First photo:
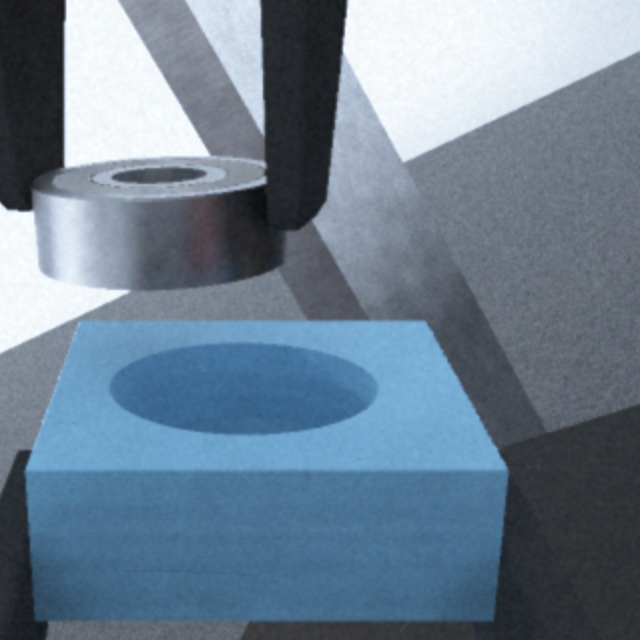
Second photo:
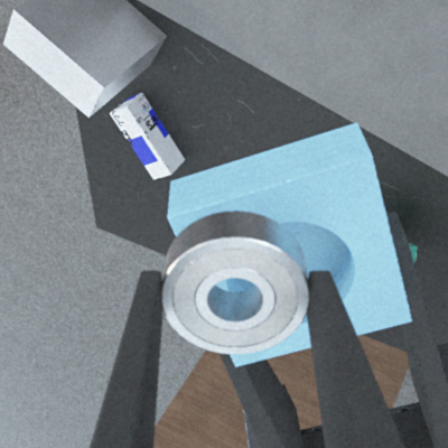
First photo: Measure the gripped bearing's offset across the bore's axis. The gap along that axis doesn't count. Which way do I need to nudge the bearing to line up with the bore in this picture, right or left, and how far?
Right, 9 mm
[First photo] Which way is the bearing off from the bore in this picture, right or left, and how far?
Left, 9 mm
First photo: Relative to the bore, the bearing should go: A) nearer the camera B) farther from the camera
A
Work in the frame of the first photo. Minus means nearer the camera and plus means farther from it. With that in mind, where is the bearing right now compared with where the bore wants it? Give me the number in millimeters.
+14 mm
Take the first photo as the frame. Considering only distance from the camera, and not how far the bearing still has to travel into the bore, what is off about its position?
It is too far from the camera
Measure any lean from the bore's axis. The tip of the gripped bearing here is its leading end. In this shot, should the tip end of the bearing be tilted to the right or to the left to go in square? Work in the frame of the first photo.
It should be tilted to the left.
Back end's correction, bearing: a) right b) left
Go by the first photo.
a
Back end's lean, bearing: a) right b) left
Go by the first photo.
b
